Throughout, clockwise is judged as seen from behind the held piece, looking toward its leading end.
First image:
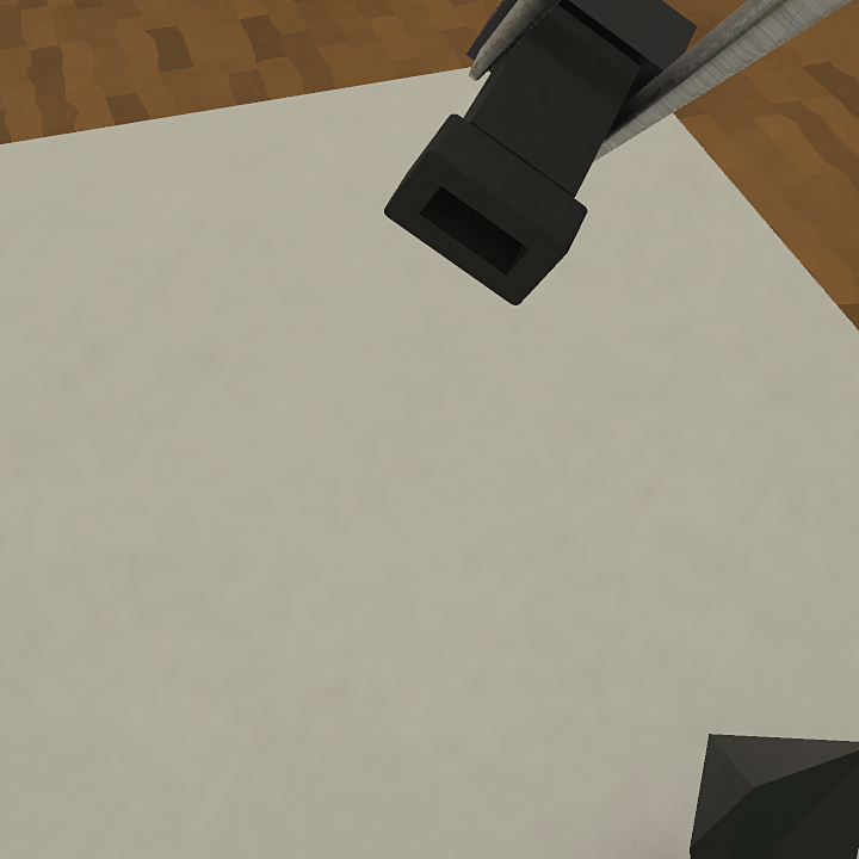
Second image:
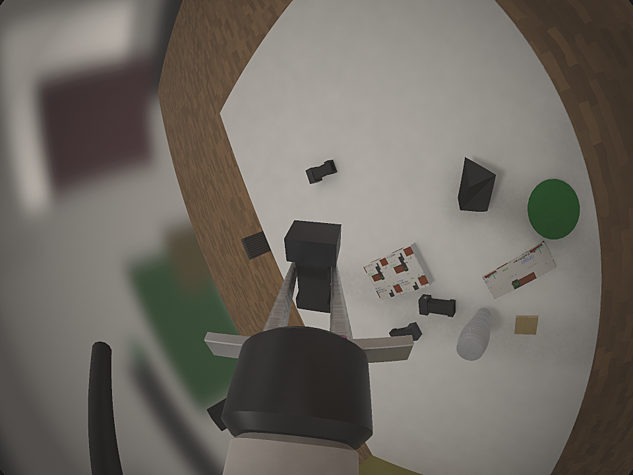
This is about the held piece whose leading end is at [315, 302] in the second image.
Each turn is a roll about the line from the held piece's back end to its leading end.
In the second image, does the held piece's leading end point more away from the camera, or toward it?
Away
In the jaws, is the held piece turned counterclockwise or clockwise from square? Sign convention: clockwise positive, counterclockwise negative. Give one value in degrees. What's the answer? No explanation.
8
